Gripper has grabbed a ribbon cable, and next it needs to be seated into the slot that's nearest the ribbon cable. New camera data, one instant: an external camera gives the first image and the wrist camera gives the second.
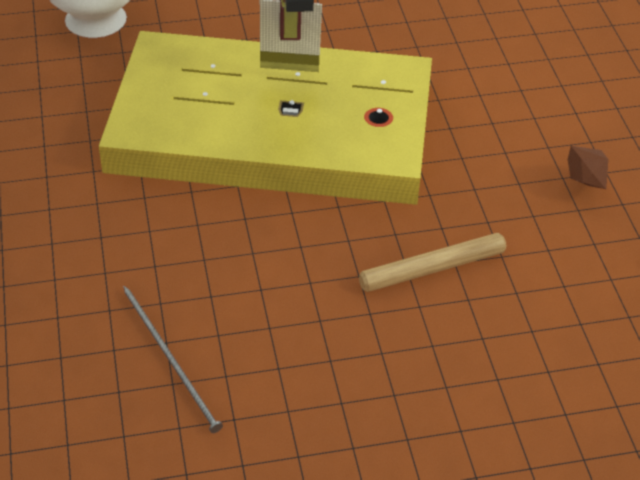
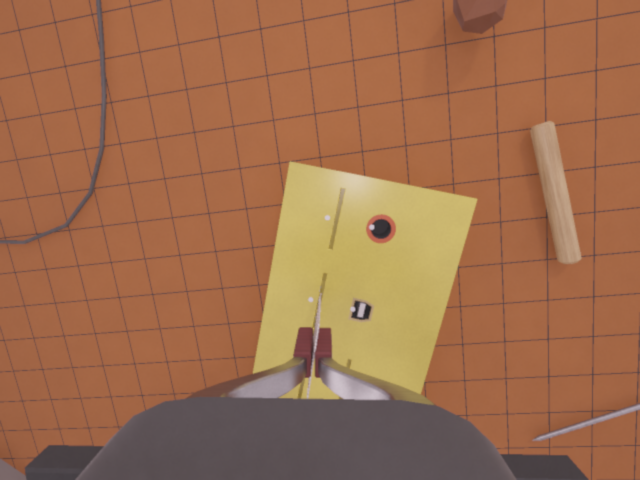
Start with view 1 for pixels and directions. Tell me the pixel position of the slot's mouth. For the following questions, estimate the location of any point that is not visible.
(296, 80)
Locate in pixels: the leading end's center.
(289, 69)
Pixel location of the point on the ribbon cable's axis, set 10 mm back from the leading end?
(289, 52)
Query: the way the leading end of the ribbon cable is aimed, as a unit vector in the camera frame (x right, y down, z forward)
[-0.04, 0.62, 0.78]
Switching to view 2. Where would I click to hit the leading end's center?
(317, 313)
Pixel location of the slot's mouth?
(319, 301)
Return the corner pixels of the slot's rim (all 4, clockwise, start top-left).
(323, 272), (327, 273), (315, 328), (312, 327)
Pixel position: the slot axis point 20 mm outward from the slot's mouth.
(313, 320)
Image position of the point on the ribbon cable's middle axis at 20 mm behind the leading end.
(315, 334)
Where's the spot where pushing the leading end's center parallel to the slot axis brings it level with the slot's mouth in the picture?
(318, 307)
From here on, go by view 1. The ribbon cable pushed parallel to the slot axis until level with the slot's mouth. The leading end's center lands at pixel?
(289, 79)
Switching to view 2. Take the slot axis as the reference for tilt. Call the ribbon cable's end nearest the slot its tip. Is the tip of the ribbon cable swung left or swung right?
It's swung left.
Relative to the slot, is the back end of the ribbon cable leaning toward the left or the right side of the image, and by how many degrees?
Toward the right side, 4 degrees
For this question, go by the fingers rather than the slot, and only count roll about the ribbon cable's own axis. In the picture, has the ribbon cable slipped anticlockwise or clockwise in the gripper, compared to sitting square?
clockwise
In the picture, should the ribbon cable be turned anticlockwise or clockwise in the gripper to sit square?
anticlockwise
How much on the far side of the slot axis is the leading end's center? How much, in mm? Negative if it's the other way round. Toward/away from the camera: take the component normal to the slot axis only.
3.2
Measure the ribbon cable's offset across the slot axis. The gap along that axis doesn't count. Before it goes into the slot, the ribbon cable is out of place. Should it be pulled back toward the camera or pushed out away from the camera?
Pulled back
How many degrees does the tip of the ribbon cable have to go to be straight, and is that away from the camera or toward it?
2°, toward the camera
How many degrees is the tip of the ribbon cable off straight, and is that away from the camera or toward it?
2°, away from the camera
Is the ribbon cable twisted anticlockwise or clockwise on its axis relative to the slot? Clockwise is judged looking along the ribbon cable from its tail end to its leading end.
anticlockwise
